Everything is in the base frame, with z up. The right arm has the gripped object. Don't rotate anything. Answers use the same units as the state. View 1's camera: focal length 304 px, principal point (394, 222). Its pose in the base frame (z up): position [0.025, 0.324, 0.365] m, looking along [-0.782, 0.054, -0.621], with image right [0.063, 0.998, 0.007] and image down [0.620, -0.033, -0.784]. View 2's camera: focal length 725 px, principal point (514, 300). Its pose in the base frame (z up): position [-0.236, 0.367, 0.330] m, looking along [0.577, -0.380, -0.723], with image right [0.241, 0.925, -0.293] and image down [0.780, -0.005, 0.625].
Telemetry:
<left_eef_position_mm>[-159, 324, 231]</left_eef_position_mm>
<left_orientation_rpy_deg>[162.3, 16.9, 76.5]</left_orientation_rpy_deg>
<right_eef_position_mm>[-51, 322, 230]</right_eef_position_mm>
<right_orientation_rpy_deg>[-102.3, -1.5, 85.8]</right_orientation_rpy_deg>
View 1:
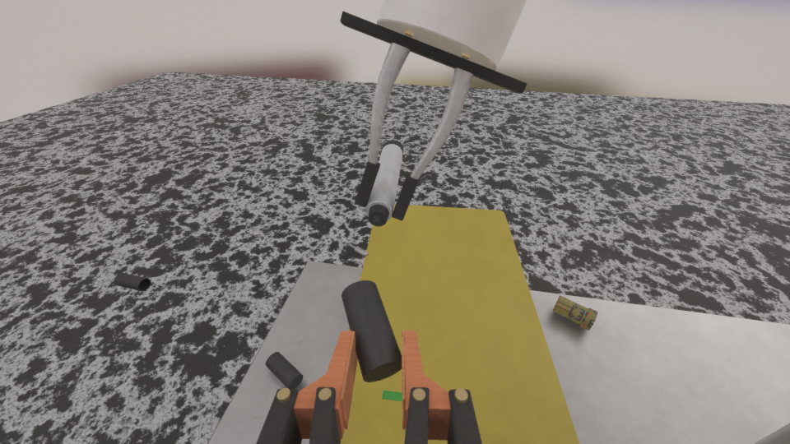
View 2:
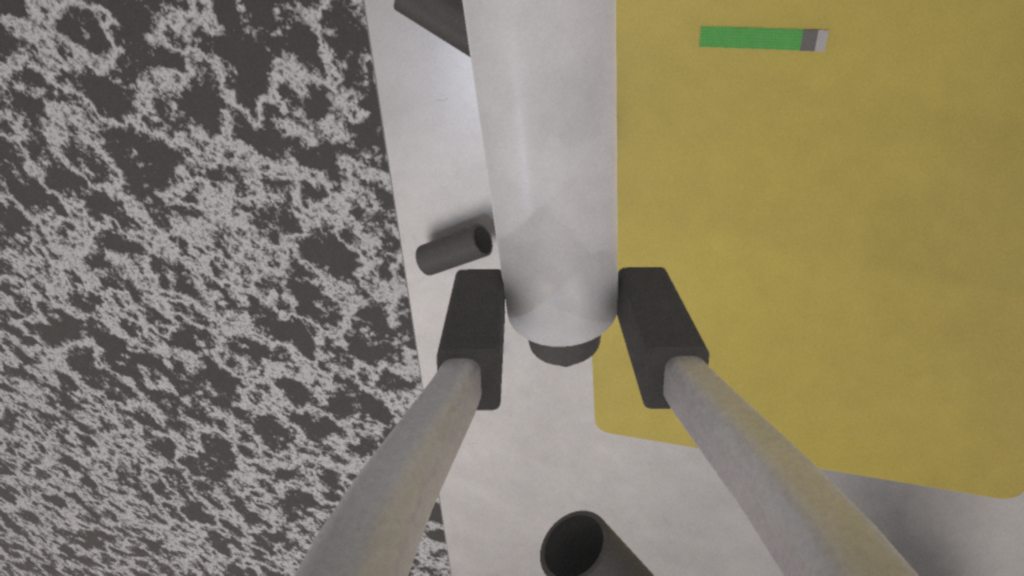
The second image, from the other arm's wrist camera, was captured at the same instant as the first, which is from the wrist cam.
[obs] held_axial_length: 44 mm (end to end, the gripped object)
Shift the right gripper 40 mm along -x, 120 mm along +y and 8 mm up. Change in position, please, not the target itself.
[-40, 120, 8]
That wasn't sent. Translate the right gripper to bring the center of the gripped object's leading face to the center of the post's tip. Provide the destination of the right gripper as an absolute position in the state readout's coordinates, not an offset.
[-112, 332, 227]
